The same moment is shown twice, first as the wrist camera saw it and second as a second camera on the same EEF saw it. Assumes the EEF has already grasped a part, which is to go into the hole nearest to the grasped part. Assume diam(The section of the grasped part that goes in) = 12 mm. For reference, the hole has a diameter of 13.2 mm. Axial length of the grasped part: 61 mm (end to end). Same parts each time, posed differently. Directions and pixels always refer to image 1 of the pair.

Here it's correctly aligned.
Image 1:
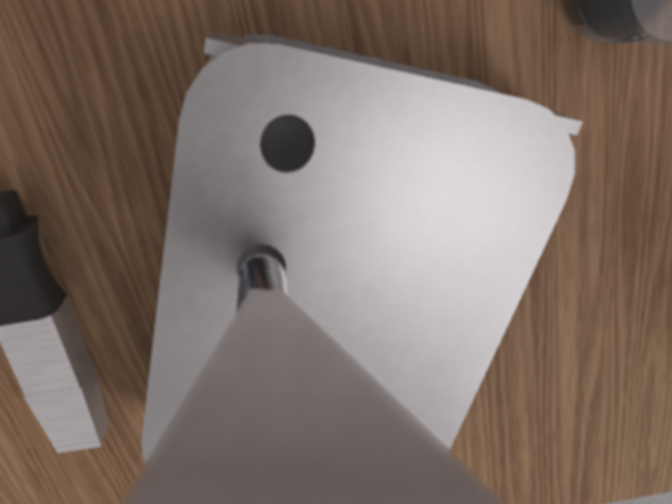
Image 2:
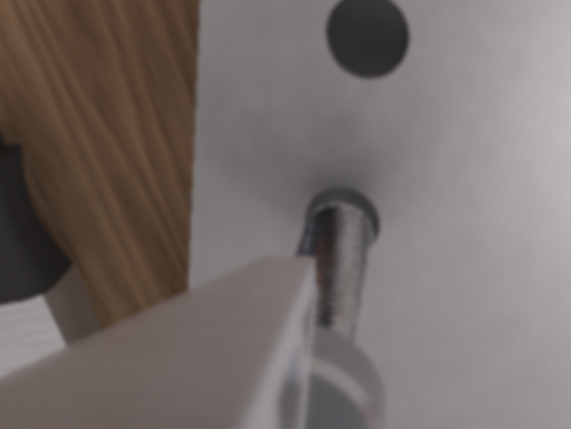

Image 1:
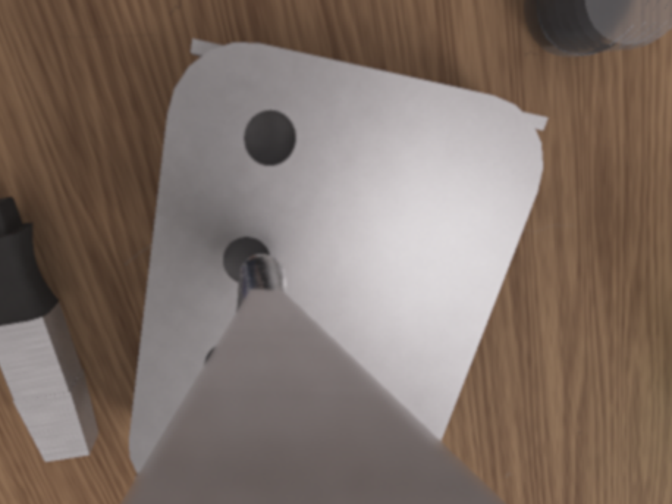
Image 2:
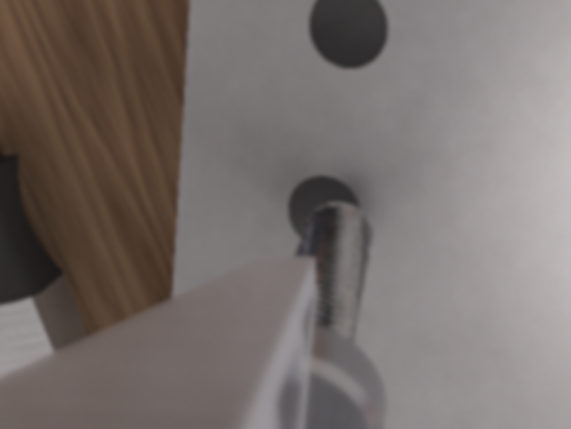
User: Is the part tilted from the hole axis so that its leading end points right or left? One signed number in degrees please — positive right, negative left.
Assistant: 0
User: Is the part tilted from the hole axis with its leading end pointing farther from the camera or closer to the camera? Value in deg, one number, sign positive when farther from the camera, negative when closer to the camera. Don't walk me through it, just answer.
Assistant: -6
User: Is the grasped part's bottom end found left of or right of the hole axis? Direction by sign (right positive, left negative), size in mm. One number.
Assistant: 3.9
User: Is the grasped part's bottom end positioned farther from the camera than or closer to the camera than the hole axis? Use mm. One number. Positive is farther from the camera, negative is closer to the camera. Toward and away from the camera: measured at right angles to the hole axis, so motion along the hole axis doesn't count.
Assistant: 0.9
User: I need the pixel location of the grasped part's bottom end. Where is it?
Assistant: (261, 275)
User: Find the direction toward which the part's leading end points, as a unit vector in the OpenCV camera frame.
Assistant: [0.00, -0.53, 0.85]
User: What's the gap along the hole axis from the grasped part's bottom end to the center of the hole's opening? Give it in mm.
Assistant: 10.5 mm
